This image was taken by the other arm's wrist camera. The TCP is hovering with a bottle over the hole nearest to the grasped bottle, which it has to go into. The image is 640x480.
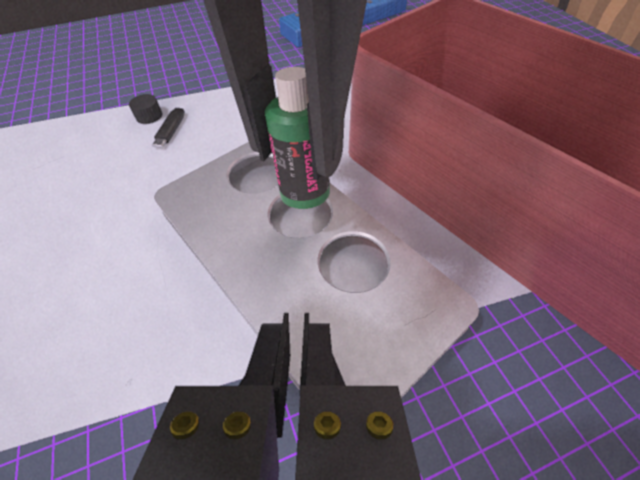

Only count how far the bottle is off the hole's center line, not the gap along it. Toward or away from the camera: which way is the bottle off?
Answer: Toward the camera

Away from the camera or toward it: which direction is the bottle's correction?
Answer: Away from the camera.

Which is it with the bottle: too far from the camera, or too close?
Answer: Too close to the camera, 5.4 mm.

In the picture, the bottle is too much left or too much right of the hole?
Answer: Too much right

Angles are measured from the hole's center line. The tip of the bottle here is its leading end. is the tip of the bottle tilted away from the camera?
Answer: no
